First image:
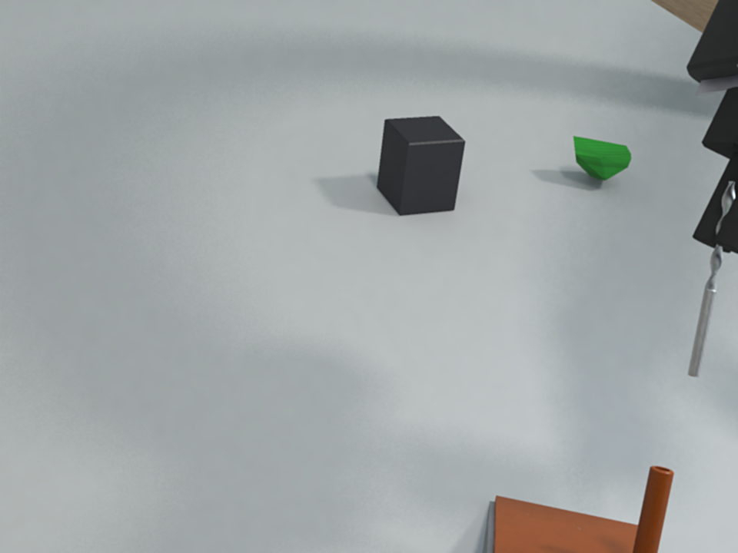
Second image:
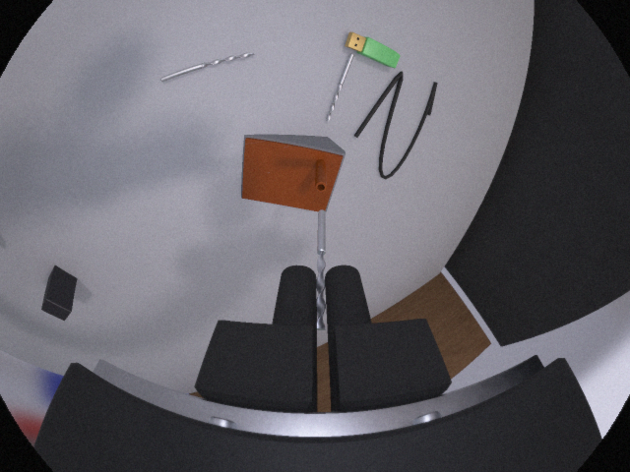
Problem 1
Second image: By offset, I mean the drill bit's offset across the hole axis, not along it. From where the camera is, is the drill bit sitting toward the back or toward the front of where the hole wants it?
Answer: front
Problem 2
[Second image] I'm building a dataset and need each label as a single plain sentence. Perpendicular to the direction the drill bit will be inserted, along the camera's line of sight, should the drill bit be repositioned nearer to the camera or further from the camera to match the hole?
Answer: It should be repositioned further from the camera.
